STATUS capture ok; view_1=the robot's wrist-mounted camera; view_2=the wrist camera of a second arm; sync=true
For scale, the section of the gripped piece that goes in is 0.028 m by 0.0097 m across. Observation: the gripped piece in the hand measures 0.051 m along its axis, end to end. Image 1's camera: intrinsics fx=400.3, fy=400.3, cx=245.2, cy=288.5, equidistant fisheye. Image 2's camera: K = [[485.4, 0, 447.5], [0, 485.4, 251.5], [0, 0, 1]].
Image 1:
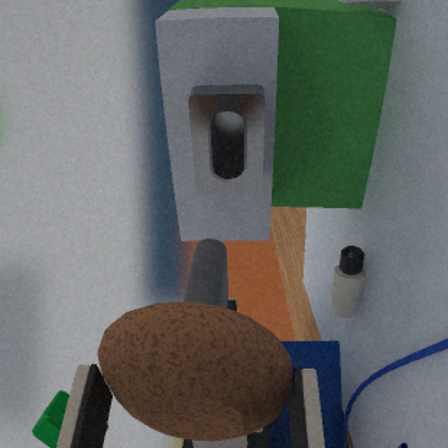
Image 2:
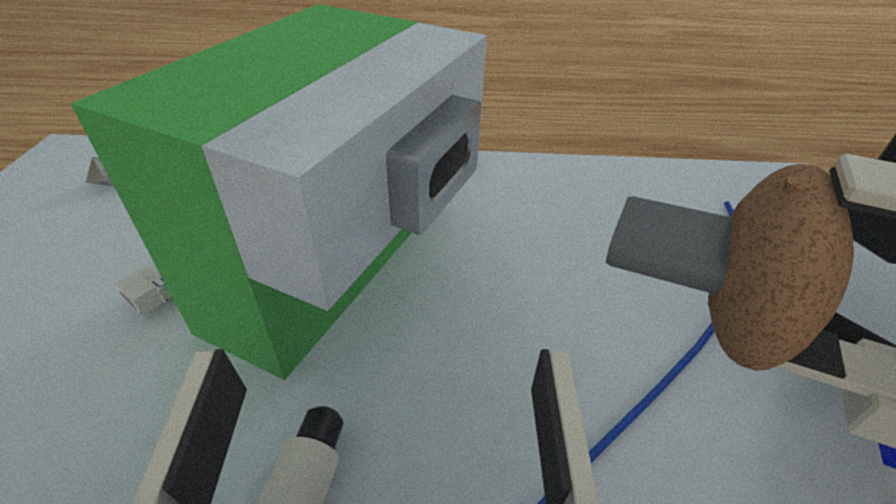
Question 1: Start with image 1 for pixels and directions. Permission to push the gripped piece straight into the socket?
Not yet. Swing the gripped piece's back end 4 degrees to the right, pivoting on its tip. Move the gripped piece 1.7 mm to the right and 12.6 mm toward the viewer. Then slide it straight in.
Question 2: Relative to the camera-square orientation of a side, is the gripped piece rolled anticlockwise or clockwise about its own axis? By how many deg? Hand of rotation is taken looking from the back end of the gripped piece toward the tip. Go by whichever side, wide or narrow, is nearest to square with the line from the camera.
10 degrees anticlockwise
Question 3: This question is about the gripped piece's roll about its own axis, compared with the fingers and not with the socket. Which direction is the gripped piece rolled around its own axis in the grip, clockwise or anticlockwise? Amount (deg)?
0 degrees
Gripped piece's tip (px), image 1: (213, 270)
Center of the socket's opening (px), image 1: (227, 147)
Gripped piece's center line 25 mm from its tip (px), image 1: (202, 334)
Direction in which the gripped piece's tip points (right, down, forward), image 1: [0.07, -0.75, 0.66]
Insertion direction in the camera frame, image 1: [0.00, -0.74, 0.67]
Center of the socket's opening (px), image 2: (451, 165)
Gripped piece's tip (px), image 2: (617, 228)
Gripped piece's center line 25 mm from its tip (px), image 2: (712, 251)
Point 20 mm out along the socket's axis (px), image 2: (506, 181)
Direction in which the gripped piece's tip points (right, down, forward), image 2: [-0.89, -0.26, 0.36]
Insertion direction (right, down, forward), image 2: [-0.90, -0.31, 0.31]
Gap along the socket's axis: 58.3 mm
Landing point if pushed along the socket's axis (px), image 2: (435, 175)
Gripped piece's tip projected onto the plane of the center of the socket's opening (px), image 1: (221, 173)
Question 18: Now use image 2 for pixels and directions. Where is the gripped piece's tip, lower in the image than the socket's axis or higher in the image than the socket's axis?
Lower
